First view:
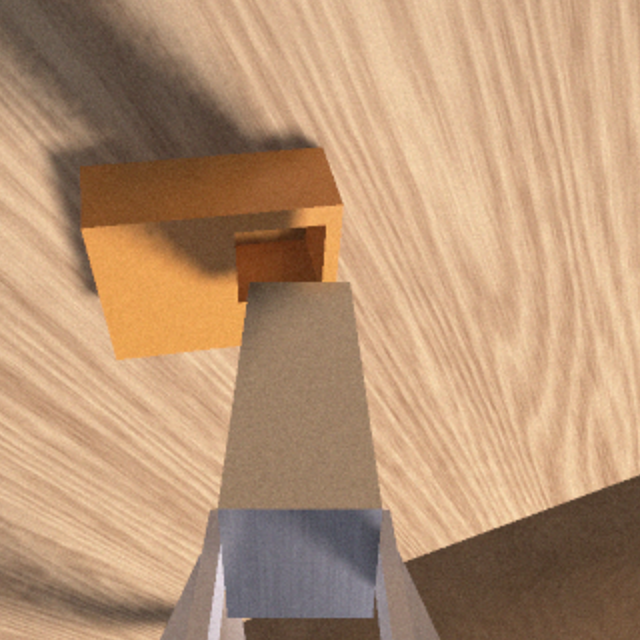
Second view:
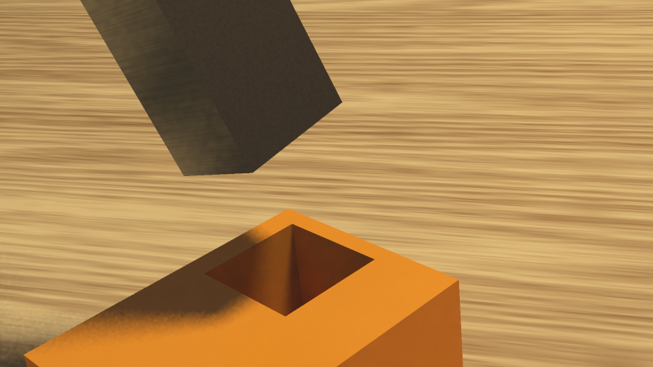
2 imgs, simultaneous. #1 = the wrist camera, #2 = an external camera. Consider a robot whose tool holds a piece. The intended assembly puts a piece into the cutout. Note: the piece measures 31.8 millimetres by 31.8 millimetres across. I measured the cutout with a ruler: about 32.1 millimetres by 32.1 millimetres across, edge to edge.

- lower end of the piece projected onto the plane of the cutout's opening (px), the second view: [279, 261]
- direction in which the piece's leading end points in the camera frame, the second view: [0.45, 0.84, 0.32]
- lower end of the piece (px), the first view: [300, 327]
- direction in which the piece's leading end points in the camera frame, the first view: [0.00, -0.59, 0.81]
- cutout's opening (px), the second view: [289, 266]
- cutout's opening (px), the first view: [280, 265]
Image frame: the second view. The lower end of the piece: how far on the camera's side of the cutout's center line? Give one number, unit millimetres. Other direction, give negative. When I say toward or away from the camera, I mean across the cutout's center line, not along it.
-3.5
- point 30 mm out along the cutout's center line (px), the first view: [295, 324]
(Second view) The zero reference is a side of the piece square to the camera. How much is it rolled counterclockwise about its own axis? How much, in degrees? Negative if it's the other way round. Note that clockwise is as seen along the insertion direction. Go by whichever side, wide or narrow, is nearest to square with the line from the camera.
31
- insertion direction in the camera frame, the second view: [0.10, 0.89, 0.45]
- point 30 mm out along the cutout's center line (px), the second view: [274, 165]
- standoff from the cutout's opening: 35.9 mm
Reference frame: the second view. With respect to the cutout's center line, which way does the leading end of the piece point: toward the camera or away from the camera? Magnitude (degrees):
toward, 8°
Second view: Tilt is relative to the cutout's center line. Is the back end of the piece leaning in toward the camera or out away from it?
away
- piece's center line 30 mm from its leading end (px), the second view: [203, 34]
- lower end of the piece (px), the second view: [261, 139]
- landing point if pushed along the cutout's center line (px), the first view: [281, 256]
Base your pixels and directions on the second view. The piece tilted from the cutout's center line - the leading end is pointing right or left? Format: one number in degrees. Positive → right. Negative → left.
20
